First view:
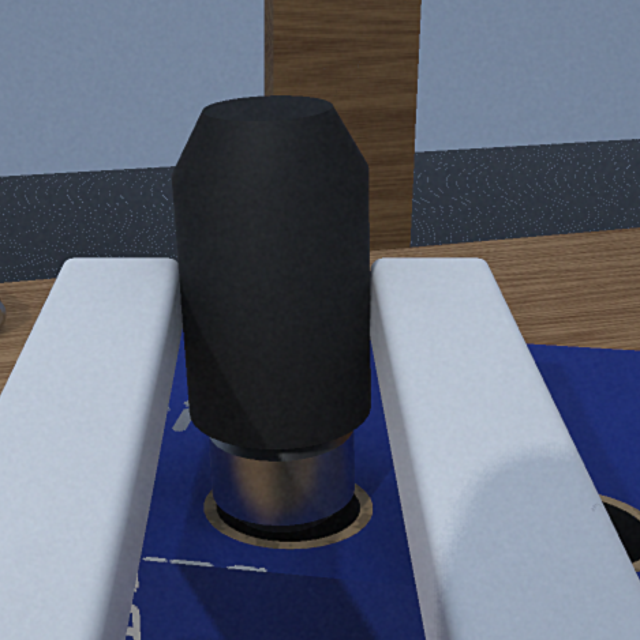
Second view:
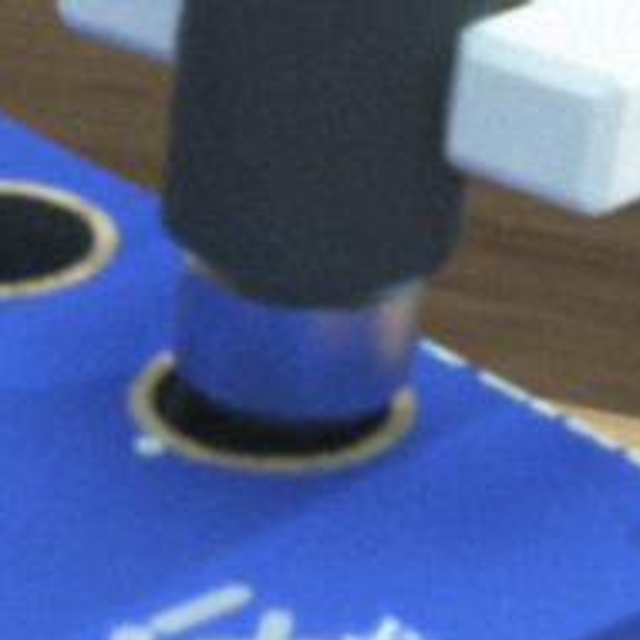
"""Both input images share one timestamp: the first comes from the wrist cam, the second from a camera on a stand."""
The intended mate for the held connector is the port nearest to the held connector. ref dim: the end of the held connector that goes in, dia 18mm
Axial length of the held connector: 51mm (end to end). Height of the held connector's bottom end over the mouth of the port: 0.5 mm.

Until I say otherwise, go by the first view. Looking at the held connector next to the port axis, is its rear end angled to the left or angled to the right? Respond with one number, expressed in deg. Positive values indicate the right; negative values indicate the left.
-3
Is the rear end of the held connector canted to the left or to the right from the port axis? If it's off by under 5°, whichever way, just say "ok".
ok
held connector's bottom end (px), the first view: (284, 505)
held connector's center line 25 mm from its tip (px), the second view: (327, 83)
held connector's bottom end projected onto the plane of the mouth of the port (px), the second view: (285, 398)
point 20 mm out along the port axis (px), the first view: (289, 359)
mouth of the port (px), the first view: (288, 505)
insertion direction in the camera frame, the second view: [0.01, 0.82, 0.57]
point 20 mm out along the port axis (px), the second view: (285, 157)
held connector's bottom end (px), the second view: (285, 392)
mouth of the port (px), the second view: (271, 401)
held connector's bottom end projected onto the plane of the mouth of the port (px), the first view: (284, 509)
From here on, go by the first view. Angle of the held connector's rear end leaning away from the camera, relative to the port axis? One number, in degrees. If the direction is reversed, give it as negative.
-3
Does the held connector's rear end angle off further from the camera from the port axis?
no
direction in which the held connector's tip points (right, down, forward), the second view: [-0.05, 0.82, 0.57]
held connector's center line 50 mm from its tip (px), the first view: (267, 113)
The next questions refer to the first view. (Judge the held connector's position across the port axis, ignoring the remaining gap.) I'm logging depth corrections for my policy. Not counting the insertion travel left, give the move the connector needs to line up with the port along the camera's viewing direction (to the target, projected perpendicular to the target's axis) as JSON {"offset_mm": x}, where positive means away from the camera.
{"offset_mm": 1.1}
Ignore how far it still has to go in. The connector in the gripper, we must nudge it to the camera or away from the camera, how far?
Away from the camera, 1.1 mm.
